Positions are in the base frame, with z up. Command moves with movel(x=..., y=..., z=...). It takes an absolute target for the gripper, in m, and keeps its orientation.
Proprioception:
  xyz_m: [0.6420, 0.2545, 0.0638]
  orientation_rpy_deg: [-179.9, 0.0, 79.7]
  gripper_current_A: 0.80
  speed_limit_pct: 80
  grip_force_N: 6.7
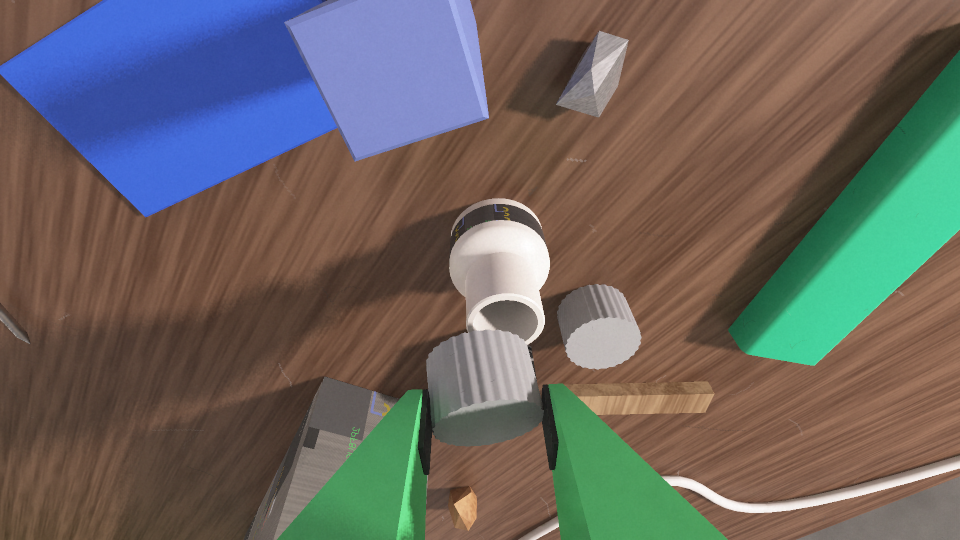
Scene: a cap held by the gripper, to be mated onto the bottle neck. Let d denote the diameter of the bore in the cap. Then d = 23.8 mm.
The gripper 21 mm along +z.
movel(x=0.6420, y=0.2545, z=0.0848)
